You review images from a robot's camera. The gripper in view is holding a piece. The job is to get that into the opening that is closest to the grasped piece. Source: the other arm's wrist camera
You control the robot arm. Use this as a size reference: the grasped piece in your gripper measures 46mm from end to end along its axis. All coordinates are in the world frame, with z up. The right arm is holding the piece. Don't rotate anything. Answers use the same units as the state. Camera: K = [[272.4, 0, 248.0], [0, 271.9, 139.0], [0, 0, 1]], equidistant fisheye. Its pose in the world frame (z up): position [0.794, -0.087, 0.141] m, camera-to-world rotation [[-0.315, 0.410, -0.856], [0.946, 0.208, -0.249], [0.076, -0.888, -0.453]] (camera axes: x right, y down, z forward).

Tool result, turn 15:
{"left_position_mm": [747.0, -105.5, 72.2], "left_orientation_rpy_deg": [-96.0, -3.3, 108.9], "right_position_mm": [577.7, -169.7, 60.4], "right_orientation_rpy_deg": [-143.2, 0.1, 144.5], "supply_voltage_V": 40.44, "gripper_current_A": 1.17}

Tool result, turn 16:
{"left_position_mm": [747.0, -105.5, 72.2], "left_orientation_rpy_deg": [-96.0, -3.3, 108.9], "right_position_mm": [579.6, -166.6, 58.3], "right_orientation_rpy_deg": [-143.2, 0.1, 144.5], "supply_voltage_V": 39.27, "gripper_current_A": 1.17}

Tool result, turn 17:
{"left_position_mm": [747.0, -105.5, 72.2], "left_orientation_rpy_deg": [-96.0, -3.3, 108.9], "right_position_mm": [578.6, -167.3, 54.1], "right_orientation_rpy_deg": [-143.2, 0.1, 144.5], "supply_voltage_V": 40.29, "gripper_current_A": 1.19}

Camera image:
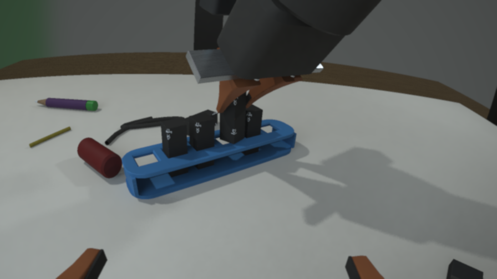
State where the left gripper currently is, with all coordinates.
[747.0, -105.5, 72.2]
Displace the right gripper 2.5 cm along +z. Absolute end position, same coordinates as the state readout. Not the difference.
[578.6, -167.3, 79.1]
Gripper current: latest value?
1.19 A
